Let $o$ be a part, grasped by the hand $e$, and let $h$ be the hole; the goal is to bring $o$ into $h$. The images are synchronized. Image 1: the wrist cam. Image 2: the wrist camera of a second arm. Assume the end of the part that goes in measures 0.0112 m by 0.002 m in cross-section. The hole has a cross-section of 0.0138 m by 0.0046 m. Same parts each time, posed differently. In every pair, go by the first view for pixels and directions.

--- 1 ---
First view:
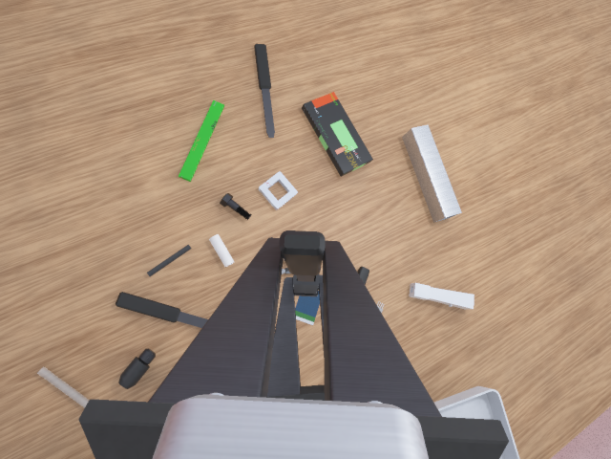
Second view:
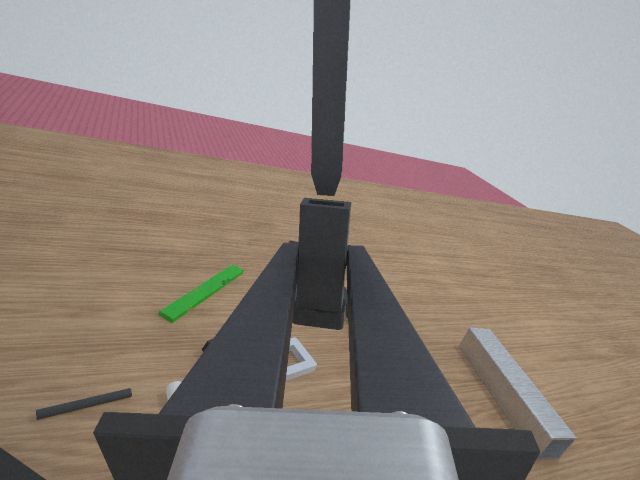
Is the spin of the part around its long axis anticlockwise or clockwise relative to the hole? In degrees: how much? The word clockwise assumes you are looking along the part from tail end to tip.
0.0°
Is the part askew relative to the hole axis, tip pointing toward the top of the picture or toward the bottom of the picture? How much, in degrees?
3.9° up
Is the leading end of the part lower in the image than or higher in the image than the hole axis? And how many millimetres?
3 mm lower
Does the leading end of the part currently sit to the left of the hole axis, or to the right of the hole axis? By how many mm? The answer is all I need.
0 mm
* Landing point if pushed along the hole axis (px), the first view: [306, 281]

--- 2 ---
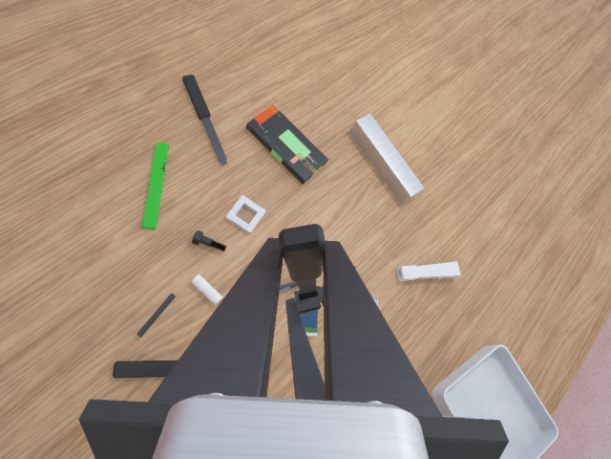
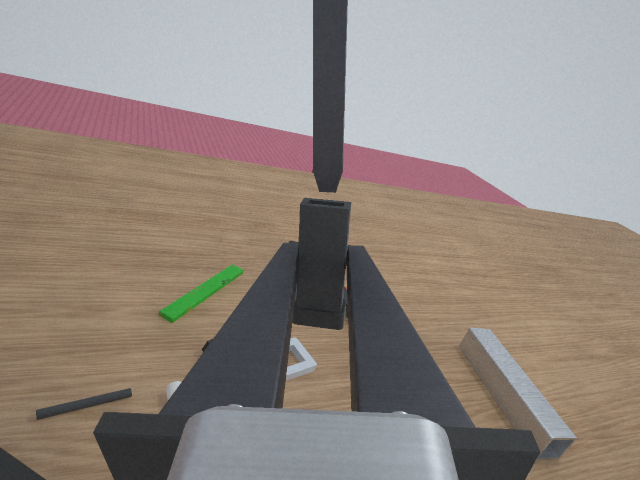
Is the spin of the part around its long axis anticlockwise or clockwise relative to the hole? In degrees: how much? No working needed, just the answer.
3.5° clockwise
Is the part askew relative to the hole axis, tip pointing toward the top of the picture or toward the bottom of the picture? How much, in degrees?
1.2° up
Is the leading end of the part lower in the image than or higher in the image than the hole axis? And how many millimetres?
2 mm higher
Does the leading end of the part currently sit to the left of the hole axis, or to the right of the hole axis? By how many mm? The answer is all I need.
0 mm
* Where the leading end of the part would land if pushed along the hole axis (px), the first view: [307, 292]
